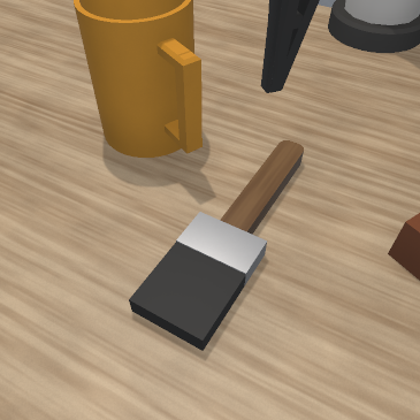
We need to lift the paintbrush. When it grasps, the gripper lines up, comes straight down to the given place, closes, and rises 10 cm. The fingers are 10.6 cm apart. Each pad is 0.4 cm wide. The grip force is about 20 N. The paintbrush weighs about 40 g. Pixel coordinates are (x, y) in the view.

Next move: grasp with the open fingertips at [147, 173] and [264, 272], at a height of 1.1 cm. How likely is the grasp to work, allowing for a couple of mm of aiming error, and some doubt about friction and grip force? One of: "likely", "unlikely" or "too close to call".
too close to call
